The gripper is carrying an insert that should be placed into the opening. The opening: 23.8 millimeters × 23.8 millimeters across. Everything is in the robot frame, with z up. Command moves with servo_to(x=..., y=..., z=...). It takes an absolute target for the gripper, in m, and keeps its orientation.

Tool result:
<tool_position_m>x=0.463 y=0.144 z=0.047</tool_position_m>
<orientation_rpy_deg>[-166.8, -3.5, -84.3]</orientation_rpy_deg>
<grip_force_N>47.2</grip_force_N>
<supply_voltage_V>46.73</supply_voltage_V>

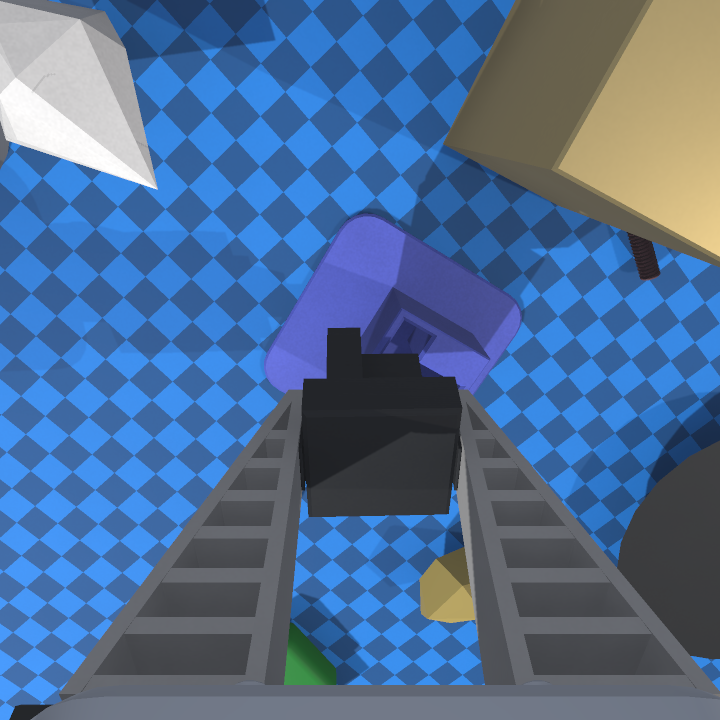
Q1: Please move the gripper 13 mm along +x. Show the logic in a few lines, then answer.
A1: Now at x=0.463 y=0.144 z=0.047
Move by x=0.013 y=0.000 z=0.000
x: 0.463 + 0.013 = 0.476
y: 0.144 + 0.000 = 0.144
z: 0.047 + 0.000 = 0.047
Final answer: servo_to(x=0.476, y=0.144, z=0.047)
